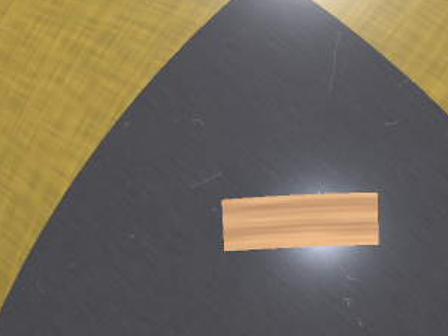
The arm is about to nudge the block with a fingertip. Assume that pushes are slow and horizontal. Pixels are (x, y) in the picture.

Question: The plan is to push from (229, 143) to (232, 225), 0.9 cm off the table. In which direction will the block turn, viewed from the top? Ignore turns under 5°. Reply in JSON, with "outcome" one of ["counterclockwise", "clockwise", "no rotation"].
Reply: {"outcome": "counterclockwise"}
